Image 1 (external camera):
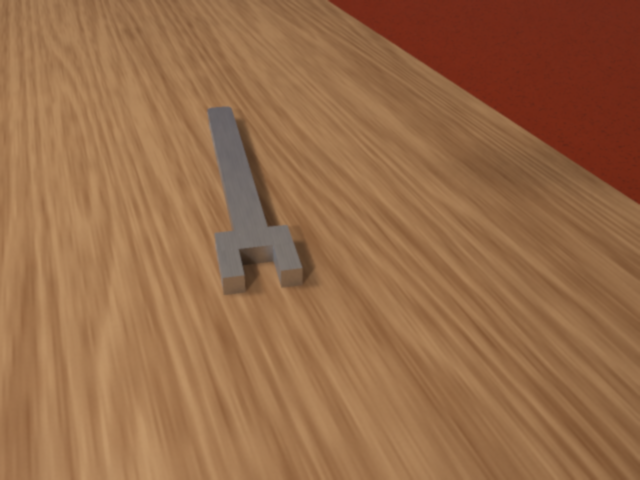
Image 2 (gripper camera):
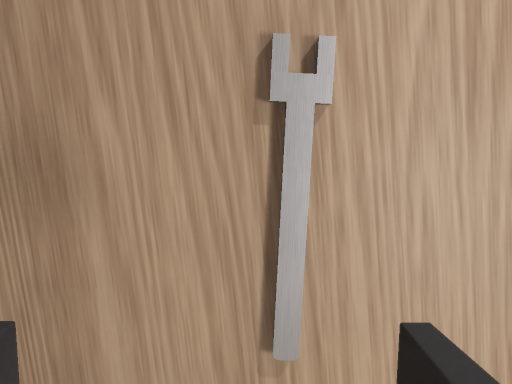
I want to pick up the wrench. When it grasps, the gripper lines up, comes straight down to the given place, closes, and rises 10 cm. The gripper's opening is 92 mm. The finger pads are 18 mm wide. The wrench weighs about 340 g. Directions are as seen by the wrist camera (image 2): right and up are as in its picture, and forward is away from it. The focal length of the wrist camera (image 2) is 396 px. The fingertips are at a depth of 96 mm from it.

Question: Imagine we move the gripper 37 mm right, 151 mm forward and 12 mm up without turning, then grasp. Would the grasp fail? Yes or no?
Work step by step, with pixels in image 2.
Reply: Open fingertips: (222, 236) and (369, 236)
Their height above the table: 18 mm
Way in: clear.
Between the pads: nothing. They close 8 mm short of it.
Answer: Yes

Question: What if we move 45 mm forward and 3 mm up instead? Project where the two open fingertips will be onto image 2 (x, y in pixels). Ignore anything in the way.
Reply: (93, 294) and (353, 296)

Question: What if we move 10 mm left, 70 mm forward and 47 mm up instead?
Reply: (95, 175) and (314, 177)

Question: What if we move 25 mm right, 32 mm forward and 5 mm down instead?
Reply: (155, 331) and (438, 332)

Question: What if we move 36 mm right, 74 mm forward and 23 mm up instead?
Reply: (205, 230) and (420, 231)

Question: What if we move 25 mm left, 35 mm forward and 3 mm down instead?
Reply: (5, 321) and (285, 322)

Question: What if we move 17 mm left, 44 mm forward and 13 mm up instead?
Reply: (44, 267) and (306, 269)

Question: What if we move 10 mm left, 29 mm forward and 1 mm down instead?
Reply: (40, 322) and (332, 324)
